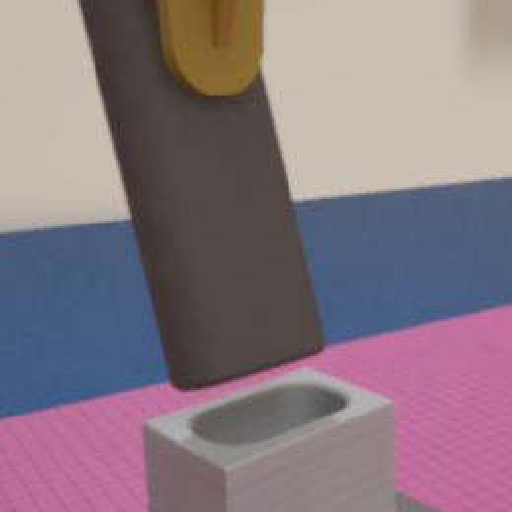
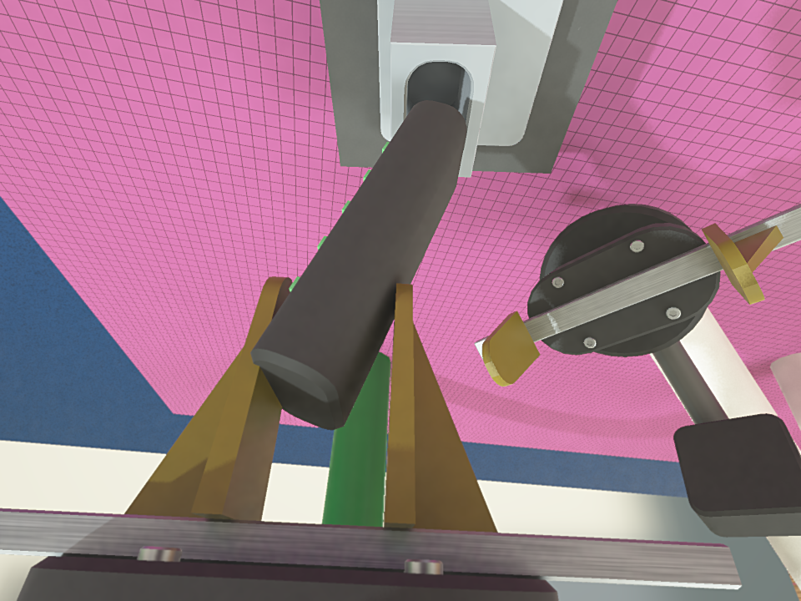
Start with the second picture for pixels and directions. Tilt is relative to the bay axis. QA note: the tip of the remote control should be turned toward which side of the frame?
Left
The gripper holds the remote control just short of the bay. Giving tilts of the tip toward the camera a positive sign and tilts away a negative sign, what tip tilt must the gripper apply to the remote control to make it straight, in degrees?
+2°
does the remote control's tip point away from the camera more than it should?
yes
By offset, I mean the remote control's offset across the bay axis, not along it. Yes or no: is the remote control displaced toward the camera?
No
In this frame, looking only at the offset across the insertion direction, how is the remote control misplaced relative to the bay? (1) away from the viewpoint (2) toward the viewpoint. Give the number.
1
